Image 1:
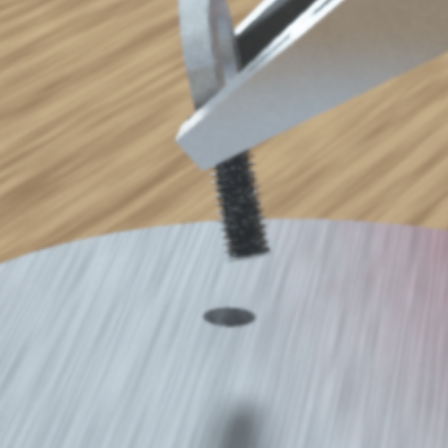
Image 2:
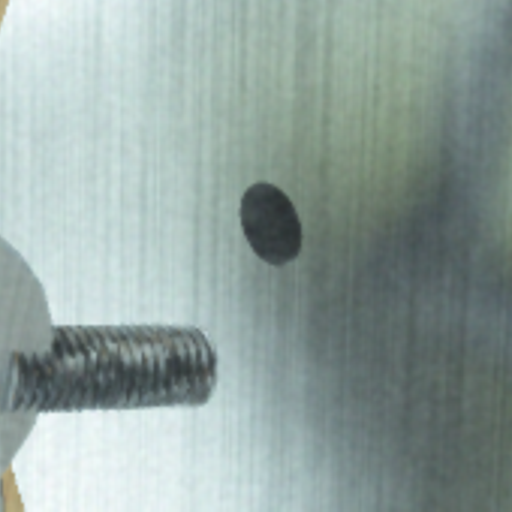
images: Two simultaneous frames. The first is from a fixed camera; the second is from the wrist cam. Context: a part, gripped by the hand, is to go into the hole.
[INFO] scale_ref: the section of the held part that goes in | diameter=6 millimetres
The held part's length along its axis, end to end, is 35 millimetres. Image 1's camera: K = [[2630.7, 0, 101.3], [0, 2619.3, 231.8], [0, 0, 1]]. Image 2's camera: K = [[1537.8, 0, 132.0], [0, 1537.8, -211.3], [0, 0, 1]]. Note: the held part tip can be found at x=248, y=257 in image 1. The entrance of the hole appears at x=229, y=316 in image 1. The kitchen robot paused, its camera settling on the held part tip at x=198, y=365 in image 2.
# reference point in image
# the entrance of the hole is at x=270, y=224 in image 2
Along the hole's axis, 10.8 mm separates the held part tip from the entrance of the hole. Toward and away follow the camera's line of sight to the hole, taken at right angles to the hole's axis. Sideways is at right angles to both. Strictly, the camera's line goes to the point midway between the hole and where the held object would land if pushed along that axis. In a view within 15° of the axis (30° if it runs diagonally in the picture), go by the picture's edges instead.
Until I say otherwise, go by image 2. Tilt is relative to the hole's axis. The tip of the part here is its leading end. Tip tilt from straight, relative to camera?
2° toward the camera.
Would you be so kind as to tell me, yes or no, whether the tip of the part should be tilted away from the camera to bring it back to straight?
Yes
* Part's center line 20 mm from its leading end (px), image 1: x=220, y=97
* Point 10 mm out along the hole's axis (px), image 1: x=230, y=243
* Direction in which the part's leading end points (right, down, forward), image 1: [0.18, 0.98, 0.07]
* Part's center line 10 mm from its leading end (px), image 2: x=82, y=368
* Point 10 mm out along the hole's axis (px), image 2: x=179, y=261
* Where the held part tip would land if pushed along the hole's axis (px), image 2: x=295, y=318
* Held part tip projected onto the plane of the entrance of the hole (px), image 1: x=246, y=338
